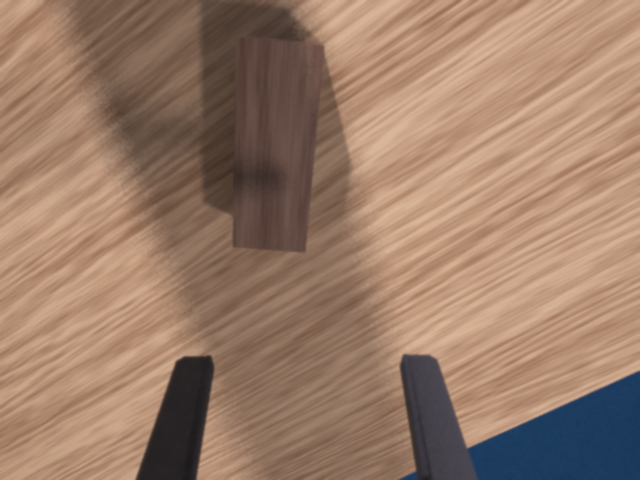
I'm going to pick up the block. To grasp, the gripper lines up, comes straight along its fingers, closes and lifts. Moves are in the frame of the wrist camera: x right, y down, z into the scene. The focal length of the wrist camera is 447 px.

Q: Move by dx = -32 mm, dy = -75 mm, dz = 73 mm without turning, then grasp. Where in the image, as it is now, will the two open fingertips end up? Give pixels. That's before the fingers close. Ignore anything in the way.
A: (179, 136) and (295, 137)

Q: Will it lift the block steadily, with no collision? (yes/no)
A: no

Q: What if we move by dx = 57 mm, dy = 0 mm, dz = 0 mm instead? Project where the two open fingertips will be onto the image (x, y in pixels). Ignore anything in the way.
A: (434, 360) and (619, 359)

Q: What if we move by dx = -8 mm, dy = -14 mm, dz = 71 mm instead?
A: (235, 281) and (352, 281)
